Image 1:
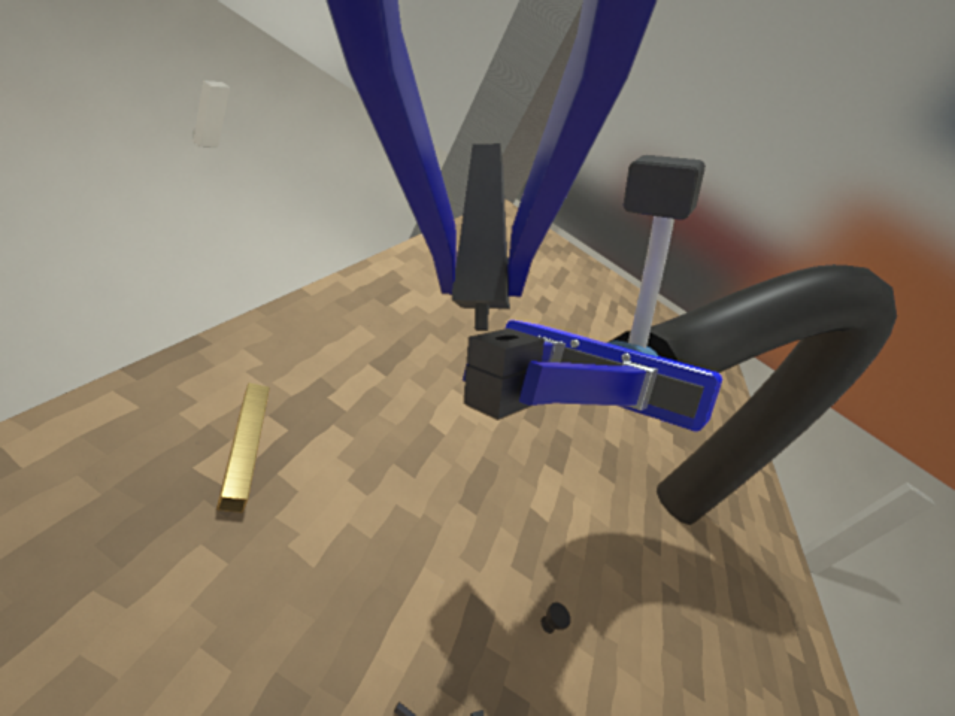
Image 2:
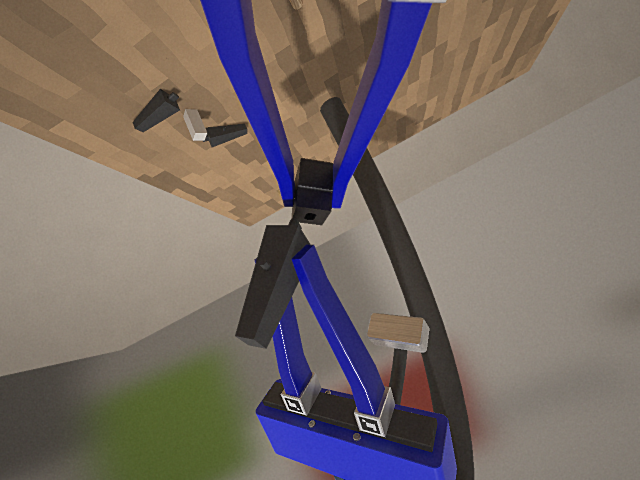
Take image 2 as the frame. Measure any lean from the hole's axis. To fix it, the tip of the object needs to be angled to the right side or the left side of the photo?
It needs to be angled to the left side.
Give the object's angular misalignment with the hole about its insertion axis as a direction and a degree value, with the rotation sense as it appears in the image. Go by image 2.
anticlockwise 34 deg
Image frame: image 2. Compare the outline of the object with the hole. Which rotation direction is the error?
Counterclockwise
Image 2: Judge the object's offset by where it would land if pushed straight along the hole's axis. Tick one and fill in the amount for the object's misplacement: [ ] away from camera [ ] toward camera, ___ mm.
Away from camera, 7.3 mm
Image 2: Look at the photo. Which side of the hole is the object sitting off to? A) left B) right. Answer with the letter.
A
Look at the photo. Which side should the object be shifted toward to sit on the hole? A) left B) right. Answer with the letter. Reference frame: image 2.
B
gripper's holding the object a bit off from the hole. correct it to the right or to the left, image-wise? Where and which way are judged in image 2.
to the right
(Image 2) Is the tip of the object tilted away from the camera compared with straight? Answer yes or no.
yes
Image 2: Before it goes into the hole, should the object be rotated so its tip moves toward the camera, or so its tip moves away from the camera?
It should be rotated so its tip moves toward the camera.
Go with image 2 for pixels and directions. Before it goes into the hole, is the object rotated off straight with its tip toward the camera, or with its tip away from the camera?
It's rotated with its tip away from the camera.
